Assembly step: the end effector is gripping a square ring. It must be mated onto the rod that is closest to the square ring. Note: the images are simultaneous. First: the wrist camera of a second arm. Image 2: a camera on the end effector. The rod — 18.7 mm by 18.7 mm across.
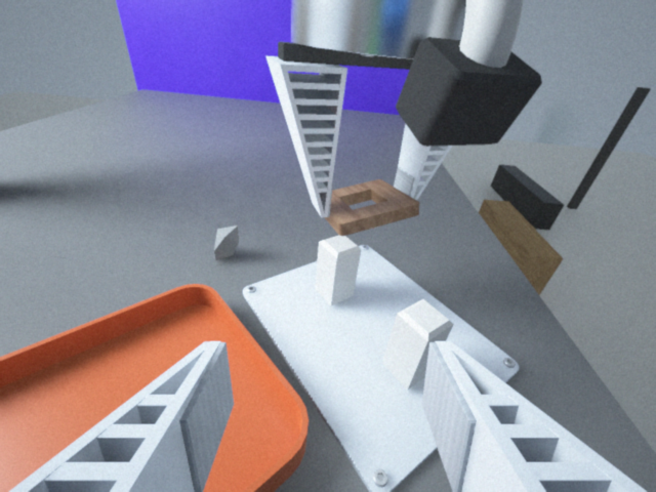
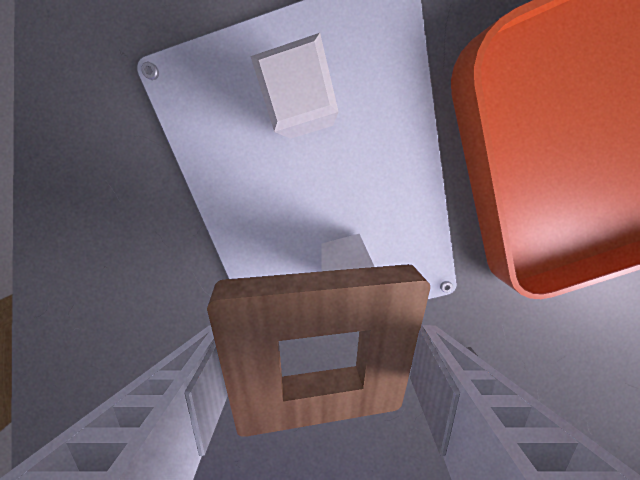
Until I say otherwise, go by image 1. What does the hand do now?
Swing the square ring's back end 12.1 degrees to the right and 2.6 degrees nearer to the camera, pivoting on its leading end. Twist it 15.7 degrees anticlockwise, as seen from its back end. Move the square ring 10.4 mm to the left and 5.4 mm nearer to the camera. Then push it straight on.

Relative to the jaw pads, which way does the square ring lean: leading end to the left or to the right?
Right
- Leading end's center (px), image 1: (363, 210)
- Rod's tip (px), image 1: (340, 242)
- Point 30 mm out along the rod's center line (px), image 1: (346, 198)
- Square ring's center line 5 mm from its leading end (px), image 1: (362, 202)
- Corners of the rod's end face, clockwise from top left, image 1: (323, 240), (342, 234), (357, 245), (337, 252)
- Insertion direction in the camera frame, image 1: [-0.08, 0.82, 0.57]
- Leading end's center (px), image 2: (319, 344)
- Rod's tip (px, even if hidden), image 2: (355, 300)
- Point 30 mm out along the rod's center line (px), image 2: (370, 370)
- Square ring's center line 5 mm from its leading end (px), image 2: (323, 360)
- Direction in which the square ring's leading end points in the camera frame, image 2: [-0.17, -0.45, 0.88]
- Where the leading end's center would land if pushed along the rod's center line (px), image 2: (320, 300)
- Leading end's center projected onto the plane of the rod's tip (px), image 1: (358, 240)
